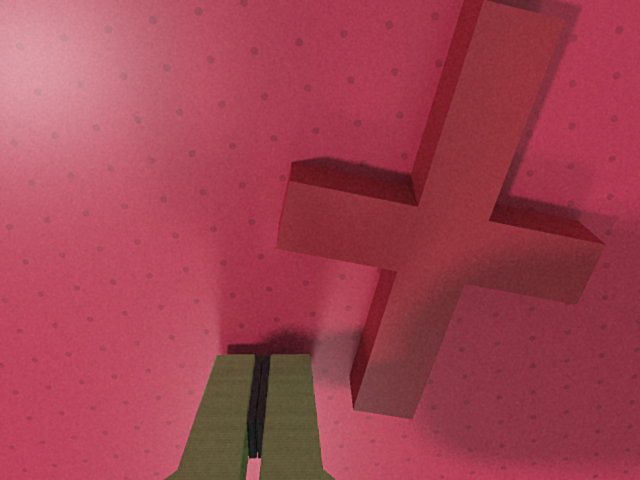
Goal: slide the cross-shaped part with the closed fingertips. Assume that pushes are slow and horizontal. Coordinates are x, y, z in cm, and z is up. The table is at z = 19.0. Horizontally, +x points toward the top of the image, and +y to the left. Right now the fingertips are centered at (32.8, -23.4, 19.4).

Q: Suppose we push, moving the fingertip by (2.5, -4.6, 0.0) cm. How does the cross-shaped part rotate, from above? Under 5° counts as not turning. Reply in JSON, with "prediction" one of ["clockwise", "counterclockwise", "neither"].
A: {"prediction": "counterclockwise"}

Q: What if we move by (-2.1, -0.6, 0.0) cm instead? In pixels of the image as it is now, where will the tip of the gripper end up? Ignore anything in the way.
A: (290, 436)

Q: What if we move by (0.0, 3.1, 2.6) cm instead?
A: (89, 463)
